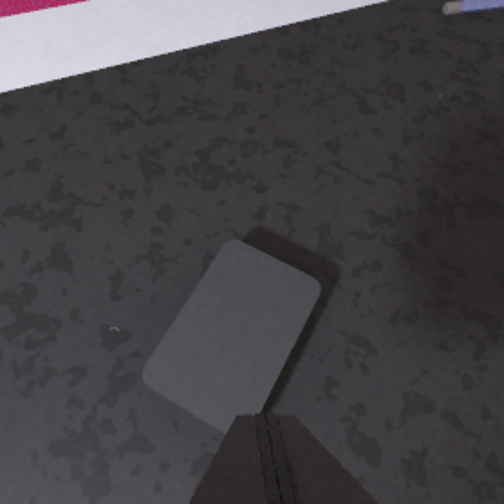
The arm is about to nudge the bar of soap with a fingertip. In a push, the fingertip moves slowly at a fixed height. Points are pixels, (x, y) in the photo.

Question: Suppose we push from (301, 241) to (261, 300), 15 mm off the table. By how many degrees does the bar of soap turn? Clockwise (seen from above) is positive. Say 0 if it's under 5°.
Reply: 0
